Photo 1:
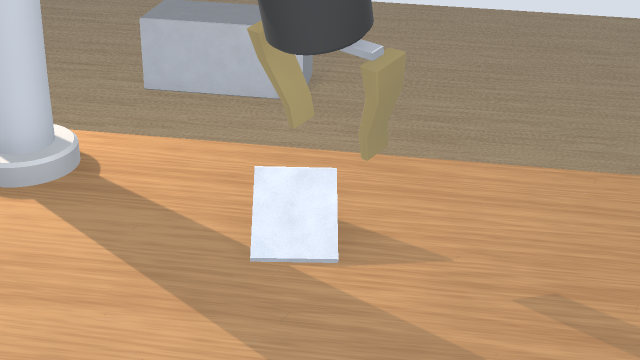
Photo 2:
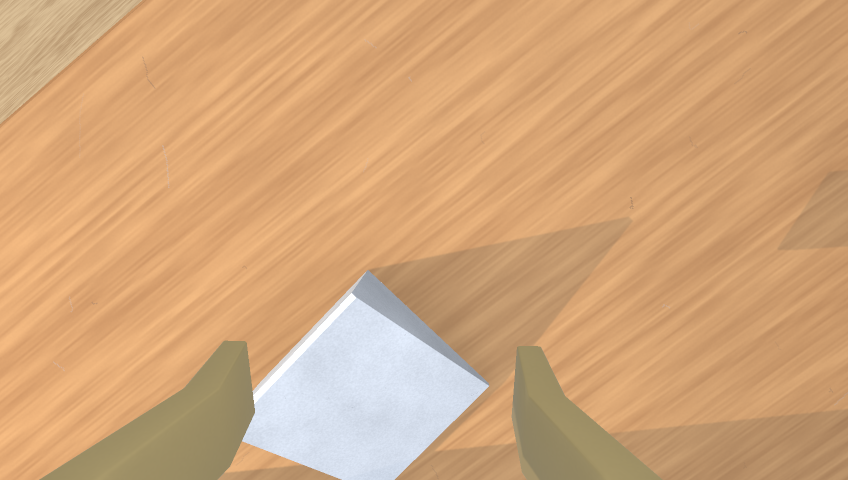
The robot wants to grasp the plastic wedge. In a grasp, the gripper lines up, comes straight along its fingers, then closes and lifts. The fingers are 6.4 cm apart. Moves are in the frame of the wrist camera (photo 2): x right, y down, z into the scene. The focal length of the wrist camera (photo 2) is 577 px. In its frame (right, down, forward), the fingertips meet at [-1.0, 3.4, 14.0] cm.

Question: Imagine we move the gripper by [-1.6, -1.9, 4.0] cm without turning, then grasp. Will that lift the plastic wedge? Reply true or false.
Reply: false
